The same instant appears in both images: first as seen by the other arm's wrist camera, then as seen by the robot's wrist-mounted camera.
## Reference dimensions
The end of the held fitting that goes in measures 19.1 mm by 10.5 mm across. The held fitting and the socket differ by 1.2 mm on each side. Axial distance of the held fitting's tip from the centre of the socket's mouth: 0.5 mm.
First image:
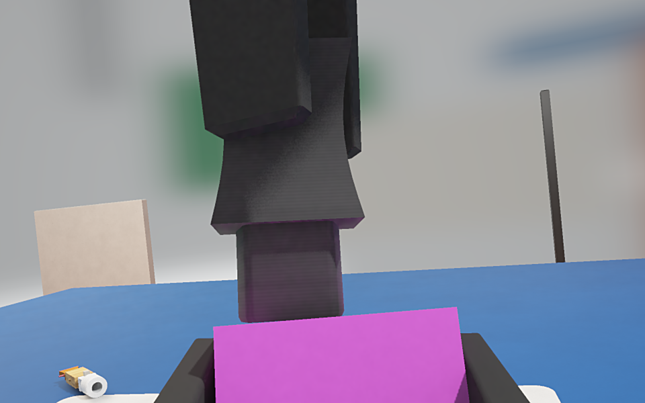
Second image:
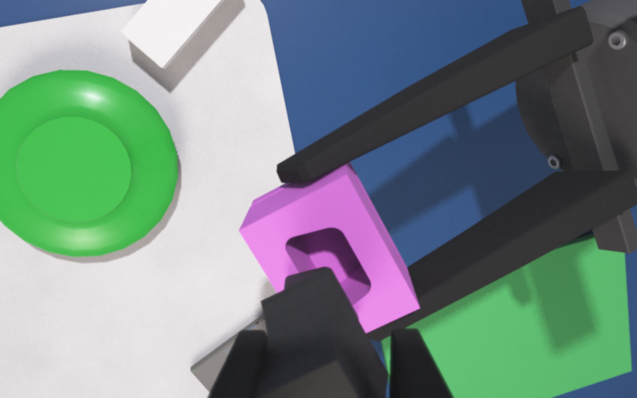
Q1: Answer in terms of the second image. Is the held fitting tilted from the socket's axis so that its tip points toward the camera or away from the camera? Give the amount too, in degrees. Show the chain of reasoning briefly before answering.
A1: If it were straight, the held fitting would be seen about 28° from end-on
It's seen about 25° from end-on
Its rear end leans 28 - 25 = 3° toward the camera, so its tip points away from the camera
Answer: Away, 3°

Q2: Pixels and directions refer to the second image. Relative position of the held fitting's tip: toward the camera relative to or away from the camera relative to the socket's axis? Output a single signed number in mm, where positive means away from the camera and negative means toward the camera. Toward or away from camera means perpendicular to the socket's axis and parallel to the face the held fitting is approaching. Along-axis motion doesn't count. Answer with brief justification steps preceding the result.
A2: The second image: tip at x=324, y=301, socket at x=330, y=270
The first image: tip at x=292, y=319, socket at x=328, y=318
Let g be the gap along the axis, d the offset away from the second image's camera, and s the offset to the right in the second image
s ≈ -1.3 mm
In the second image it looks 7.0 mm out along the axis: 0.41 g + 0.91 d + 0.01 s = 7.0
In the first image it looks 0.4 mm out along the axis: 1.0 g - 0.01 d + 0.01 s = 0.4
Solving: g = 0.5 mm, d = 7.5 mm
Answer: 7.5

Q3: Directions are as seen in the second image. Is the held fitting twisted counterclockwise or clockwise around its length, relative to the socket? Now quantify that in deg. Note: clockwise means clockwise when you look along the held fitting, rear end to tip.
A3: Clockwise, 1°
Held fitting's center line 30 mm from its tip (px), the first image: x=284, y=151
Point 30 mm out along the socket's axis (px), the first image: x=314, y=146
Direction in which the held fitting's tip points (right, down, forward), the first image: [0.06, 0.98, -0.18]
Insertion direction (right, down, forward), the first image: [0.08, 0.97, -0.22]
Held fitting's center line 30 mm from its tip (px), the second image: x=328, y=379
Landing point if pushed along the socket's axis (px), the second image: x=324, y=300
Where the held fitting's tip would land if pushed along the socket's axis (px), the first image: x=292, y=322

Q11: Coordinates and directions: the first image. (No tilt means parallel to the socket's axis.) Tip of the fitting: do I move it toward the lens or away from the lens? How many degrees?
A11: Toward the lens, 3°

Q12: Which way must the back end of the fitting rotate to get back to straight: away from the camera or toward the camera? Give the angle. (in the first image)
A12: Away from the camera, 3°
